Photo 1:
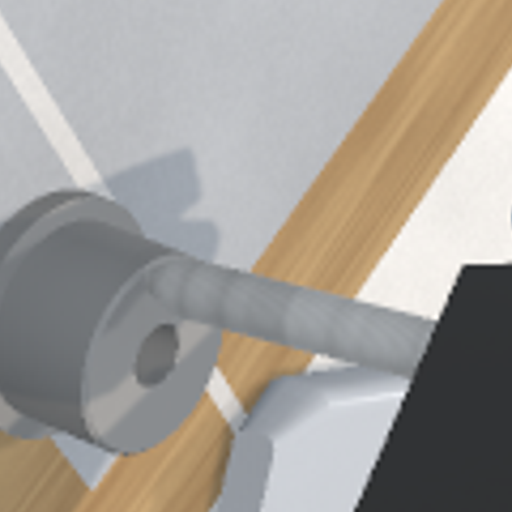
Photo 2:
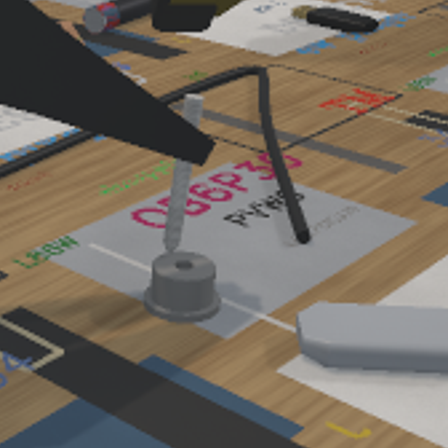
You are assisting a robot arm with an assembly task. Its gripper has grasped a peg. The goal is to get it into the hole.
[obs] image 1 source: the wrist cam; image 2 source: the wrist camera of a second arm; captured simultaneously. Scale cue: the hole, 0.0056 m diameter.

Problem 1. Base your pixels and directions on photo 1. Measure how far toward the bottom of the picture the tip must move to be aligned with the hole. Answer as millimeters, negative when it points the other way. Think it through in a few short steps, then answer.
Tip at (149, 278), hole at (158, 356)
Gap along the axis ≈ 0.3 mm
Pushed straight in, it lands at (147, 277)
Its miss has a component of 69.1 px toward the top of the picture
Scale that way ≈ 12.02 px/mm
Offset = 69.1 / 12.02 = 5.7 mm
Answer: 5.7
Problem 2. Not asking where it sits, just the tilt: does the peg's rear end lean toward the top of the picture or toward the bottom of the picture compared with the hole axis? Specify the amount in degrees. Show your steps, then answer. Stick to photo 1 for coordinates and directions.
Tip at (149, 278)
20 mm back along its center line: (363, 334)
If it were straight, that would be at (347, 355)
The difference has a component of 26.1 px toward the top of the picture
At about 12.69 px/mm, that's 26.1 / 12.69 = 2.1 mm
Its rear end leans asin(2.1 / 20) = 6° that way, so its tip points toward the bottom of the picture
Answer: Up, 6 deg
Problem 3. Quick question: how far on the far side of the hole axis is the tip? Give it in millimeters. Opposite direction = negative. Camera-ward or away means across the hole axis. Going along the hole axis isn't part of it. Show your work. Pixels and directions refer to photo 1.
Photo 1: tip at (149, 278), hole at (158, 356)
Photo 2: tip at (170, 252), hole at (184, 264)
Let g be the gap along the axis, d the offset away from photo 1's camera, and s the offset downward in photo 1
s ≈ -5.8 mm
In photo 1 it looks -3.1 mm out along the axis: 0.82 g + 0.57 d + 0.01 s = -3.1
In photo 2 it looks -4.2 mm across the axis (right is positive): 0.97 d - 0.24 s = -4.2
Solving: g = 0.3 mm, d = -5.8 mm
Answer: -5.8
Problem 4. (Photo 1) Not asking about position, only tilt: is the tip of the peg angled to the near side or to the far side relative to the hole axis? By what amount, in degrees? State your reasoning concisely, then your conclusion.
Tip at (149, 278)
20 mm back along its center line: (363, 334)
If it were straight, that would be at (347, 355)
The difference has a component of 8.9 px to the far side
At about 6.37 px/mm, that's 8.9 / 6.37 = 1.4 mm
Its rear end leans asin(1.4 / 20) = 4° that way, so its tip points to the near side
Answer: Near side, 4 deg
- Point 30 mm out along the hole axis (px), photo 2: (190, 165)
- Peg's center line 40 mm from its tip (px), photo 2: (191, 117)
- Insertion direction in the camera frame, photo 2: [0.01, 0.90, 0.44]
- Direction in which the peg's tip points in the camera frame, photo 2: [-0.10, 0.92, 0.37]
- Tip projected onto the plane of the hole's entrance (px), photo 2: (169, 253)
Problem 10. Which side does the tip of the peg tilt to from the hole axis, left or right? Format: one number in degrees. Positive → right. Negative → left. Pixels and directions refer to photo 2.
-5
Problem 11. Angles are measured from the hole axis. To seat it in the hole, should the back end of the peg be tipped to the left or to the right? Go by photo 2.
left
